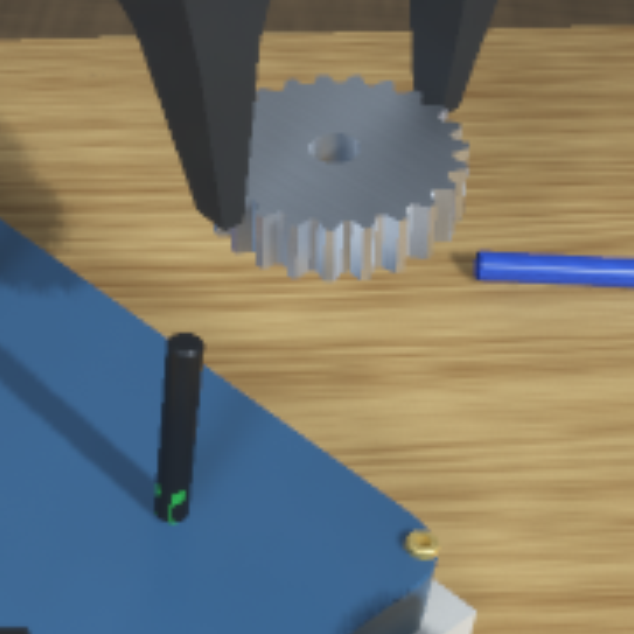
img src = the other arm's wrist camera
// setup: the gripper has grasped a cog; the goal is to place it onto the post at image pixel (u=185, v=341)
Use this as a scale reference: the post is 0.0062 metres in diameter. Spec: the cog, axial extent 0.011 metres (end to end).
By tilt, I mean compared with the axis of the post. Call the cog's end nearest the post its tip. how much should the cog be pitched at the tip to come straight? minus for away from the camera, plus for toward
+5°

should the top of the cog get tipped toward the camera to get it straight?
no

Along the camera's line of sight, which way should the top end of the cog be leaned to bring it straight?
Away from the camera

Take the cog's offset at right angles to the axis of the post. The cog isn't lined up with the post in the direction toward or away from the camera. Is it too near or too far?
Too far

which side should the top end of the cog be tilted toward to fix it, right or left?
right

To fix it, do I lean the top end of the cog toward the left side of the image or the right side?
Right side

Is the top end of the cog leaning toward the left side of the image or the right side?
Left side

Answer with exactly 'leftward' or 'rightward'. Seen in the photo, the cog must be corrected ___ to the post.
leftward

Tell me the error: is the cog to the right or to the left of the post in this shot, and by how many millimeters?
To the right, 21.3 millimeters
